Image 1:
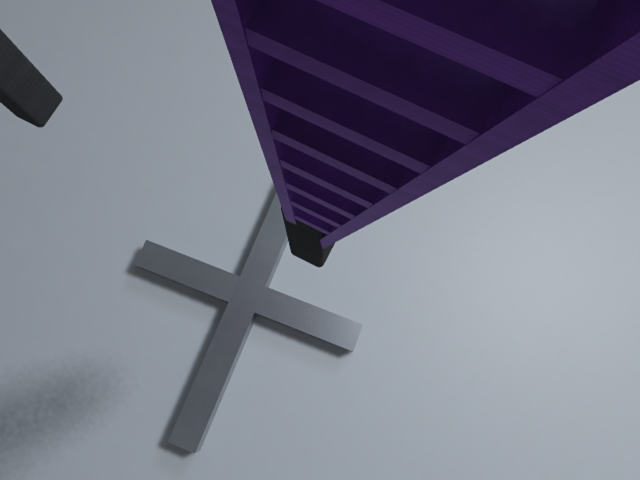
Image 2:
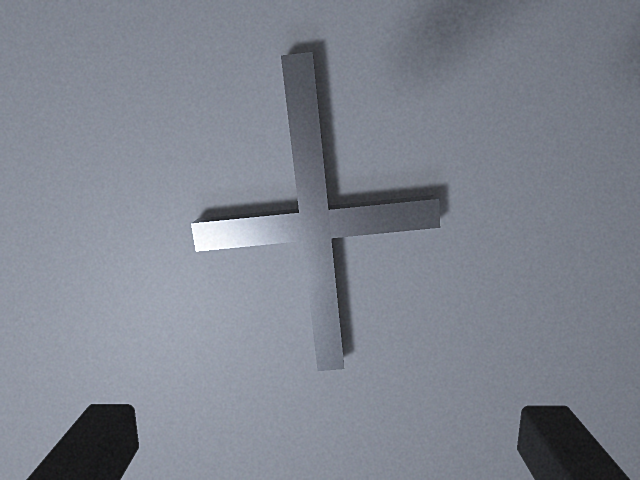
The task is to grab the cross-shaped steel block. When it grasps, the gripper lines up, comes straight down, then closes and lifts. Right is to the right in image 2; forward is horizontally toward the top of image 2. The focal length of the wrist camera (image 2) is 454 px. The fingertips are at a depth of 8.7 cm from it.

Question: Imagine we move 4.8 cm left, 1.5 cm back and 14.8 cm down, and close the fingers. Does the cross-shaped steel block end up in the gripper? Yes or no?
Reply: No

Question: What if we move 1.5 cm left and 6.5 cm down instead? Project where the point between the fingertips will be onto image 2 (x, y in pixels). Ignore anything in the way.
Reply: (280, 299)

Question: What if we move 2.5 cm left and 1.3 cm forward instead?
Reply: (191, 363)

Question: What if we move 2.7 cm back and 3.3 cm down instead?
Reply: (326, 435)

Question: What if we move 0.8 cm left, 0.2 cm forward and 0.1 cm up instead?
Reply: (282, 421)
